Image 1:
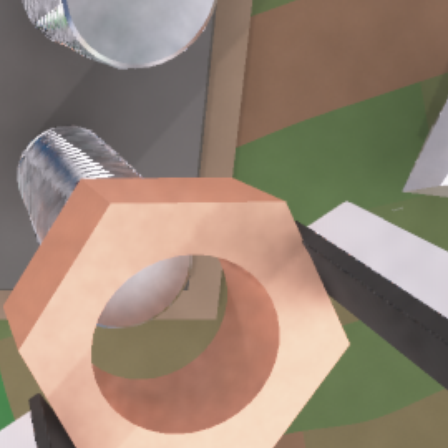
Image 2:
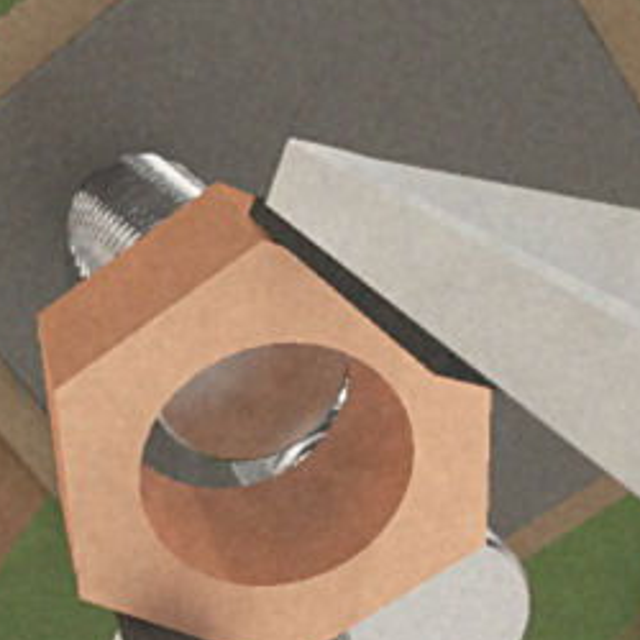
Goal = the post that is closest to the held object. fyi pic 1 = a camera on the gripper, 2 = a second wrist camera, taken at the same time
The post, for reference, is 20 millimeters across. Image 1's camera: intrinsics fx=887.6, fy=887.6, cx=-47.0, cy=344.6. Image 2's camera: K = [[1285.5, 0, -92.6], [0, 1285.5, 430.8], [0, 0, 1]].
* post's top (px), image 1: [122, 263]

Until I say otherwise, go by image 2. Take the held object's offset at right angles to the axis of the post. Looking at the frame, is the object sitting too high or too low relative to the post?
Too high

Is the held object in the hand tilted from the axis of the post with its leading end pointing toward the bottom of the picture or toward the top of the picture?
up

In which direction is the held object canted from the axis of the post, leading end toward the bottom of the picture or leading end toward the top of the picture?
up
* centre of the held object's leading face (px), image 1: [146, 303]
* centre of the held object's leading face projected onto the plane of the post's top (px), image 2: [211, 358]
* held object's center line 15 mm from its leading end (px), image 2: [269, 458]
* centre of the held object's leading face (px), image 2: [228, 383]
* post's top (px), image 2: [249, 370]
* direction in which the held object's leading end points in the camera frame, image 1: [-0.05, -0.33, 0.94]
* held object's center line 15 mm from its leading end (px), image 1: [180, 341]
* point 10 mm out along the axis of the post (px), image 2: [277, 407]
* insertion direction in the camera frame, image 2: [0.00, -0.37, 0.93]
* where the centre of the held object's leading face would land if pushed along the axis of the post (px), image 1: [135, 286]

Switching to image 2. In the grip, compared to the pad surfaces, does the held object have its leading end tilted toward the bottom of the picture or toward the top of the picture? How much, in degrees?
up, 4 deg
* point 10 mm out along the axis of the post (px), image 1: [136, 285]
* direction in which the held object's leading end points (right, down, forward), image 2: [0.01, -0.42, 0.91]

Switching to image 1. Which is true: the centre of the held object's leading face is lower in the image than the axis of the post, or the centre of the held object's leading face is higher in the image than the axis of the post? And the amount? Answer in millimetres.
lower, 3.3 mm

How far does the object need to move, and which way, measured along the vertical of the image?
3.3 mm toward the top

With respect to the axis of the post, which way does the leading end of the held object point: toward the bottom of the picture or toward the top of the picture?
down

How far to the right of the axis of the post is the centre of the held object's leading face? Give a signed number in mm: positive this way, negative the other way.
2.1

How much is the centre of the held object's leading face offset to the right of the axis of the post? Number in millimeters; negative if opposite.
2.1
